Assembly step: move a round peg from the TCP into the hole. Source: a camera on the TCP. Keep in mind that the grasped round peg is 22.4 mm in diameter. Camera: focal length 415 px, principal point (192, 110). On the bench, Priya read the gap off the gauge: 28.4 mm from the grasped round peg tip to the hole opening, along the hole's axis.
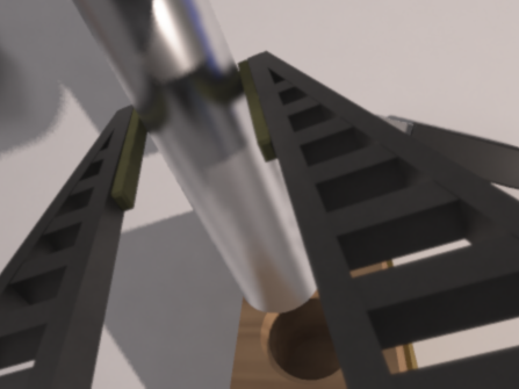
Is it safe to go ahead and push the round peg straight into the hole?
Yes. It's lined up and straight, so push it straight in.
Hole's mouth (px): (307, 332)
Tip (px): (278, 273)
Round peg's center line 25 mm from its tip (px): (246, 209)
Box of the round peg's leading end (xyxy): [239, 240, 320, 313]
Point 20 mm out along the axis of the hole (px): (287, 290)
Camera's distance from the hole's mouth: 14.5 cm
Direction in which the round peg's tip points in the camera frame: [0.40, 0.80, 0.44]
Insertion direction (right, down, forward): [0.39, 0.81, 0.44]
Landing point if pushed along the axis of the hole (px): (307, 334)
